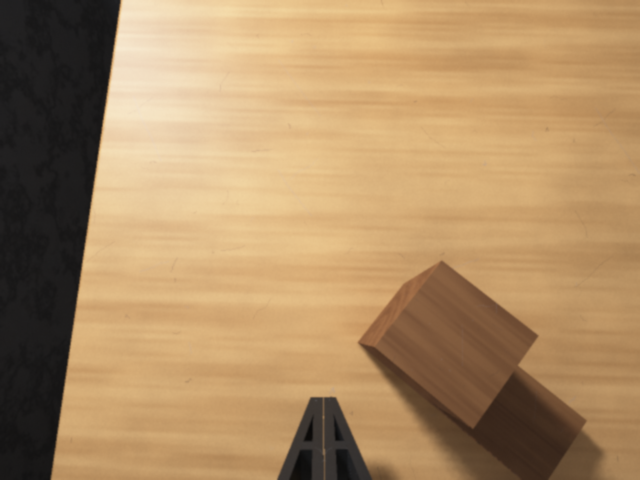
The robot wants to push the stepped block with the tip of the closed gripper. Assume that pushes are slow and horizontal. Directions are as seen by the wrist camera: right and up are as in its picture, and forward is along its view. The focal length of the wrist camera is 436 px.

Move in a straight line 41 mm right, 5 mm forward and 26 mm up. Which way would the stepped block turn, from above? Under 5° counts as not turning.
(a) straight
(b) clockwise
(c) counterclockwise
b

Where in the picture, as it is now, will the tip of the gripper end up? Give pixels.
[431, 336]

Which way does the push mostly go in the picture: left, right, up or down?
right

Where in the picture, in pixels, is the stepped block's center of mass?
[449, 358]

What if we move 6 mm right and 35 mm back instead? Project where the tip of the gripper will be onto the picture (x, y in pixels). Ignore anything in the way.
[344, 456]
